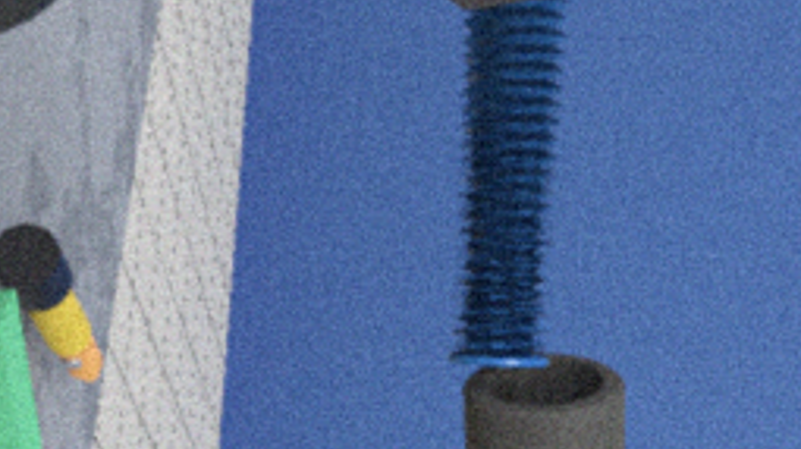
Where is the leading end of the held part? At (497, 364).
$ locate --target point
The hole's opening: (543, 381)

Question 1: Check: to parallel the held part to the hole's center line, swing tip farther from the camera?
yes
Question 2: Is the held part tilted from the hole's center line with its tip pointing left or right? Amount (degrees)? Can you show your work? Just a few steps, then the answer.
Tip at (497, 364)
20 mm back along its center line: (511, 98)
If it were straight, that would be at (488, 105)
The difference has a component of 22.6 px right
At about 13.64 px/mm, that's 22.6 / 13.64 = 1.7 mm
Its tail end leans asin(1.7 / 20) = 5° that way, so its tip points left
Answer: left, 5°
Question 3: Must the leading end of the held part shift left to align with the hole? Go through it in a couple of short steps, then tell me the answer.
Tip at (497, 364), hole at (543, 381)
Gap along the axis ≈ 1.4 mm
Pushed straight in, it lands at (498, 380)
Its miss has a component of 44.9 px left
Scale that way ≈ 13.1 px/mm
Offset = 44.9 / 13.1 = 3.4 mm
Answer: no
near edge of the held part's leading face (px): (498, 366)
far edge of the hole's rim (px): (542, 358)
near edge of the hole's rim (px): (544, 406)
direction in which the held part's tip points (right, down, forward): [-0.05, 0.99, 0.10]
